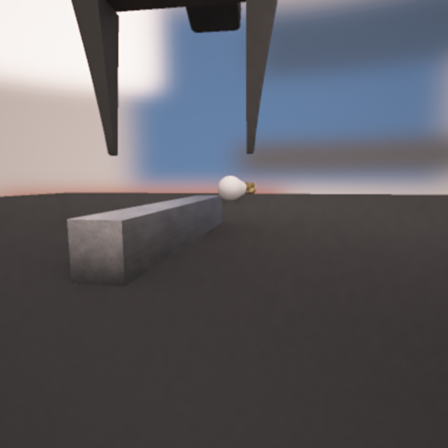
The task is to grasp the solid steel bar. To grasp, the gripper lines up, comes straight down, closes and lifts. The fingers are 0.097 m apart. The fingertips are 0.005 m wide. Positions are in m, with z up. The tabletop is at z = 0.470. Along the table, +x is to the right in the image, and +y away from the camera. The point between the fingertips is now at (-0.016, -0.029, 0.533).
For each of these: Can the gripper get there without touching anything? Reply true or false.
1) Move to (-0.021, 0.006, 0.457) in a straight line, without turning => false
